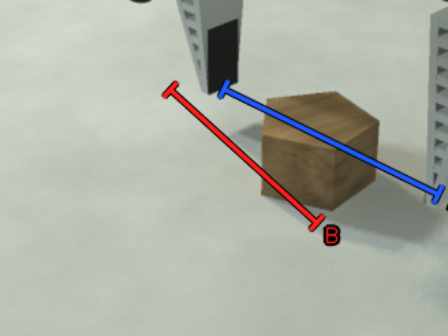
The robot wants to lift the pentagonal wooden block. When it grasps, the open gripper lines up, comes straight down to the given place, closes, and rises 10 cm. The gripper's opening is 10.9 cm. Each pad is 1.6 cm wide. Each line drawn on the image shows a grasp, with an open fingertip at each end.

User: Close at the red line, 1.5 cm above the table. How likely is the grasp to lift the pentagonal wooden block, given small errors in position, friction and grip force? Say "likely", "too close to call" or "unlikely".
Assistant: unlikely
